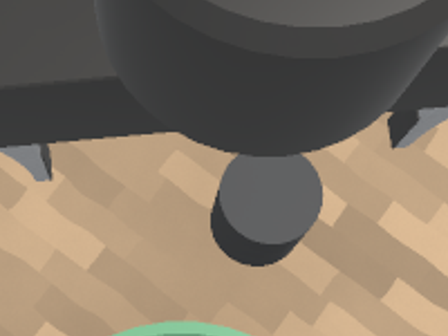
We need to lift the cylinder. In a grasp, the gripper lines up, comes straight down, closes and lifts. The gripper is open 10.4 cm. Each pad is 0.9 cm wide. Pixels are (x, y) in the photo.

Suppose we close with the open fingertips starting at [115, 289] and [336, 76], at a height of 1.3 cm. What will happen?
A finger catches its edge, and pushes it aside.
